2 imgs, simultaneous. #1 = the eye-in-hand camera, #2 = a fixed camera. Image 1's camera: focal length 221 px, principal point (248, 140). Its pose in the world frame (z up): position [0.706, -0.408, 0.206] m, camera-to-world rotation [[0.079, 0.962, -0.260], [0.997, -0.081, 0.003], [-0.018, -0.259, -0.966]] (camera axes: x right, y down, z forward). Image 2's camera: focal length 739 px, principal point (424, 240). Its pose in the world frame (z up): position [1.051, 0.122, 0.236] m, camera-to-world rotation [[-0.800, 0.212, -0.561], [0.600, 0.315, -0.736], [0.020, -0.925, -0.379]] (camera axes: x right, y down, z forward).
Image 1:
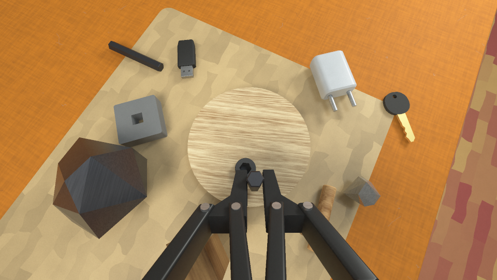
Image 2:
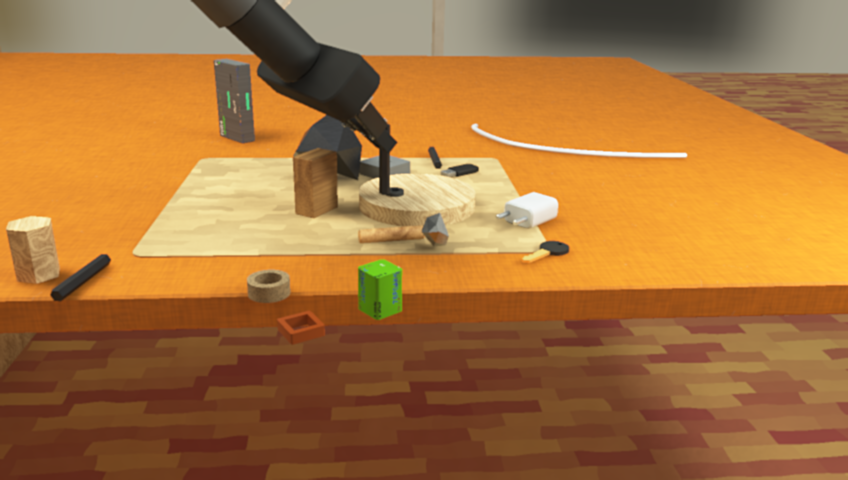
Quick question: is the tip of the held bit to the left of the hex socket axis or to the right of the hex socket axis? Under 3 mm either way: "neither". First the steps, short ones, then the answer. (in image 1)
Lower end at (254, 185), hex socket at (245, 168)
Gap along the axis ≈ 1.2 mm
Pushed straight in, it lands at (254, 185)
Its miss has a component of 9.0 px right
Scale that way ≈ 1.19 px/mm
Offset = 9.0 / 1.19 = 7.6 mm
=> right
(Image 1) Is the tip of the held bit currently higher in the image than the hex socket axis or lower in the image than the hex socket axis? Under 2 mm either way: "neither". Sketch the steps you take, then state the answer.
Lower end at (254, 185), hex socket at (245, 168)
Gap along the axis ≈ 1.2 mm
Pushed straight in, it lands at (254, 185)
Its miss has a component of 17.7 px toward the bottom of the picture
Scale that way ≈ 1.21 px/mm
Offset = 17.7 / 1.21 = 14.6 mm
=> lower
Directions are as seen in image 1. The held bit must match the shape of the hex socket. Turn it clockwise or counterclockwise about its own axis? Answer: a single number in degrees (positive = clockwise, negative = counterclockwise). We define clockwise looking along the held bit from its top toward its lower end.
7
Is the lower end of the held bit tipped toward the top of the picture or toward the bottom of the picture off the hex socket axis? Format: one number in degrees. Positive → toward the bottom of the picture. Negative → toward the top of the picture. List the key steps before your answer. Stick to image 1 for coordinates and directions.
Lower end at (254, 185)
50 mm back along its center line: (255, 180)
If it were straight, that would be at (255, 180)
The difference has a component of 0.0 px toward the bottom of the picture
At about 1.68 px/mm, that's 0.0 / 1.68 = 0.0 mm
Its top leans asin(0.0 / 50) = 0° that way
=> 0
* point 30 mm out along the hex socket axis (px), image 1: (244, 162)
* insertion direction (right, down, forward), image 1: [0.02, 0.26, 0.97]
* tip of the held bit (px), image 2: (384, 193)
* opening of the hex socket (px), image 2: (394, 189)
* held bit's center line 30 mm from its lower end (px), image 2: (384, 161)
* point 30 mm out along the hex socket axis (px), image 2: (394, 158)
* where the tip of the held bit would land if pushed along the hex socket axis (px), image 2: (384, 194)
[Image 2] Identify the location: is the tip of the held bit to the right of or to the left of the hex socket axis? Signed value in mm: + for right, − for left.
-9.0
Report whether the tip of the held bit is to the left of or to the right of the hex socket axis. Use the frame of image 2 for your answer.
left
